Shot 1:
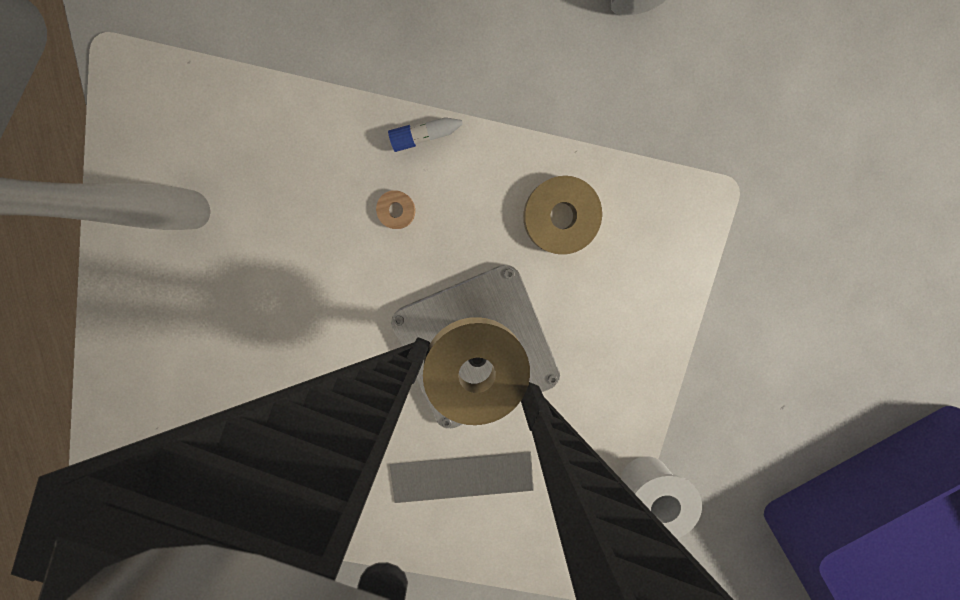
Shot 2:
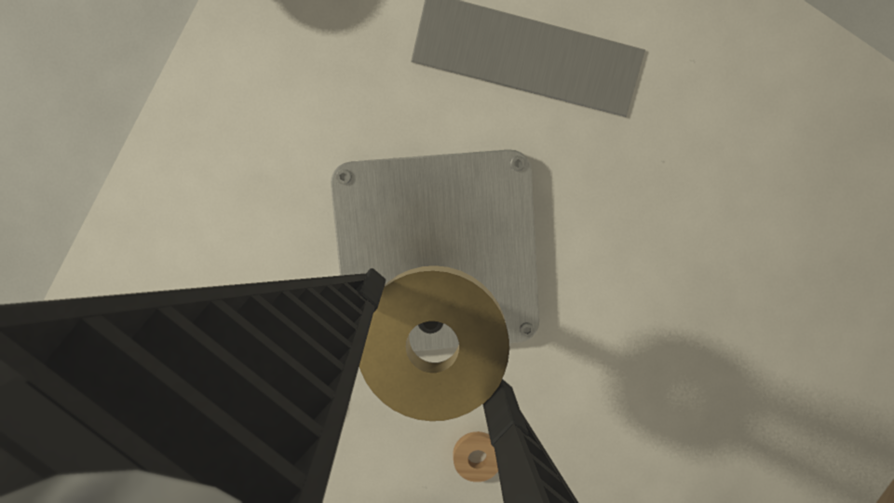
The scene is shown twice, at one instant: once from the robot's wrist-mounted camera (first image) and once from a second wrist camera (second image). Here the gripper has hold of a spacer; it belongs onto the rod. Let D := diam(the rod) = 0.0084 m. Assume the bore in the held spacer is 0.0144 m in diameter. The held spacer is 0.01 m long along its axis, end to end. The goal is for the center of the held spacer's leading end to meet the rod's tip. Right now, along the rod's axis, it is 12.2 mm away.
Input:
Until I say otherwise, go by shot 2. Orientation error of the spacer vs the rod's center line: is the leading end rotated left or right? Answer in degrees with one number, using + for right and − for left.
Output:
4
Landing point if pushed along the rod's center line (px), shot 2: (433, 325)
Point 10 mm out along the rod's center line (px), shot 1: (477, 366)
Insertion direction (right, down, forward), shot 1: [-0.02, -0.18, 0.98]
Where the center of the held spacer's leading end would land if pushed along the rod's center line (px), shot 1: (474, 357)
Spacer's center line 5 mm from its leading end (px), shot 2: (433, 342)
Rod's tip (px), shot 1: (477, 359)
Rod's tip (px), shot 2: (430, 322)
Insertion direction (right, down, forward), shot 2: [-0.04, -0.15, 0.99]
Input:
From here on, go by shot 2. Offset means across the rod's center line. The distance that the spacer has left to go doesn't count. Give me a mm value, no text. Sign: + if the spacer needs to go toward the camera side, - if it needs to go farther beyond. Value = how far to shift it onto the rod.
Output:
1.1
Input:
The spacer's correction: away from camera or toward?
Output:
Toward the camera.
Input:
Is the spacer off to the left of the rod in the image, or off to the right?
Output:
It's off to the right.
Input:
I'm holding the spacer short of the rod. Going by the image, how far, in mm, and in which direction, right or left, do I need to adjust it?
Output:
0.8 mm, left
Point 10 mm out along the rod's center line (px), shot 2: (431, 331)
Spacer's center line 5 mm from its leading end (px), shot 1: (476, 371)
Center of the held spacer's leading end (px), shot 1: (474, 366)
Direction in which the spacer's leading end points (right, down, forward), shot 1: [-0.11, -0.20, 0.97]
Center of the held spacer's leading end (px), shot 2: (434, 337)
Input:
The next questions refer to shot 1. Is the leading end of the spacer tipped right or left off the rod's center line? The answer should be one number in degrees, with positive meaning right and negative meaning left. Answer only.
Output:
-5
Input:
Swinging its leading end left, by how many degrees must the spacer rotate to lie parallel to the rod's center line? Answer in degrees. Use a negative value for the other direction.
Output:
-5
